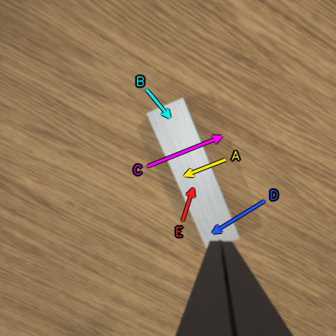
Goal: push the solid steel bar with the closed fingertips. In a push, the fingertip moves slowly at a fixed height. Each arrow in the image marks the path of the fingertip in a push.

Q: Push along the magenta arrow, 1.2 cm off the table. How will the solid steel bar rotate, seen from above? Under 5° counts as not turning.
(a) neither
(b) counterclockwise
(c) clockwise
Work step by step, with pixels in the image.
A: The push goes from (148, 166) to (220, 137).
In the image, it goes mostly right.
The center of mass is at (196, 177).
The push's line passes above the center of mass.
Pushing right, above the center of mass, turns it clockwise.
Answer: c
